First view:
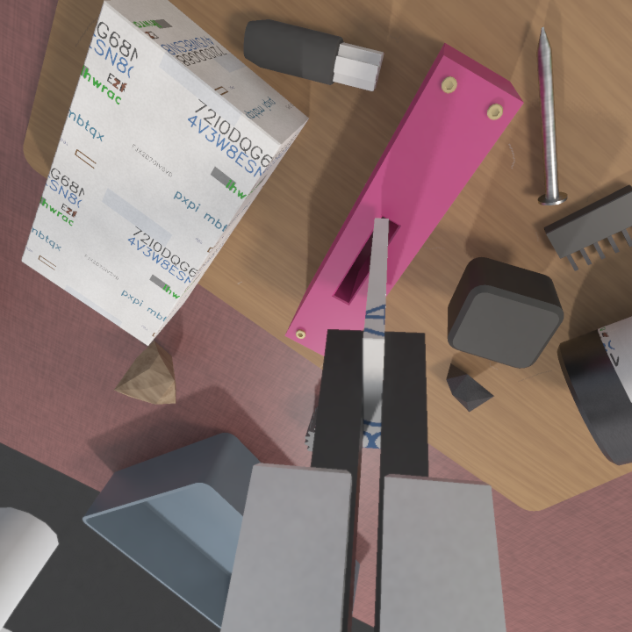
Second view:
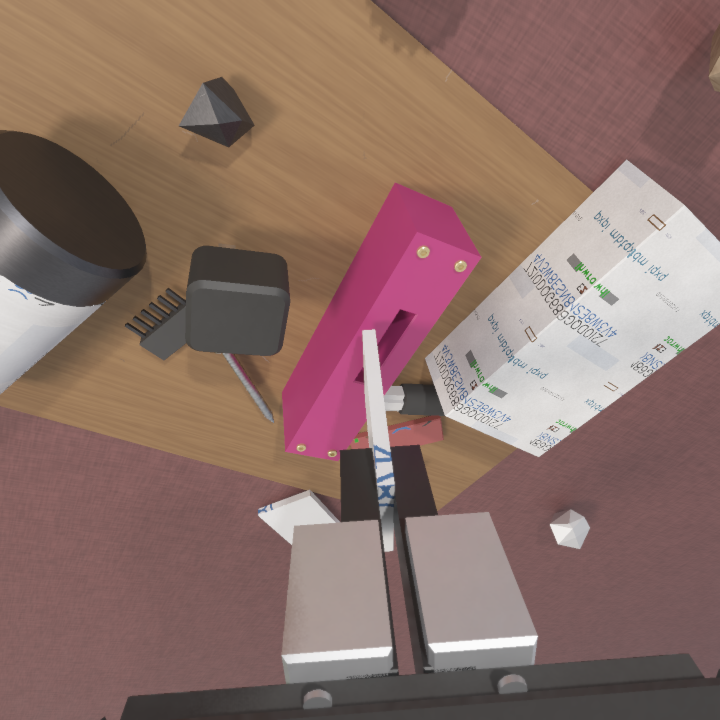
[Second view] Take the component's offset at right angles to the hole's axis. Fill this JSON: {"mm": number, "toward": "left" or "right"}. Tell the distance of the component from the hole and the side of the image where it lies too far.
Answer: {"mm": 6.9, "toward": "left"}
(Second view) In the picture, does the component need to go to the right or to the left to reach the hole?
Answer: It needs to go to the right.
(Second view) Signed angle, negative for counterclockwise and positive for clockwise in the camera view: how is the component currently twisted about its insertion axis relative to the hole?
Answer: -28°
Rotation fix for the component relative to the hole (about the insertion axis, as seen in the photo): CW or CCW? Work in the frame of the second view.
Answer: CW
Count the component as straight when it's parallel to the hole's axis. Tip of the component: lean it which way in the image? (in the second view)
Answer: Left
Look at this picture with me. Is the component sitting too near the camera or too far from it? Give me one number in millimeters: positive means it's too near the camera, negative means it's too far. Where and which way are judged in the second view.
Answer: -1.1 mm
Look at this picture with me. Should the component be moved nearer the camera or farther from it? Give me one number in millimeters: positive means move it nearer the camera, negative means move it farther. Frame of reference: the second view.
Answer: +1.1 mm
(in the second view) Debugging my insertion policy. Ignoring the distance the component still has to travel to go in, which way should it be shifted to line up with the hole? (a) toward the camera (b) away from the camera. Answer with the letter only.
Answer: a
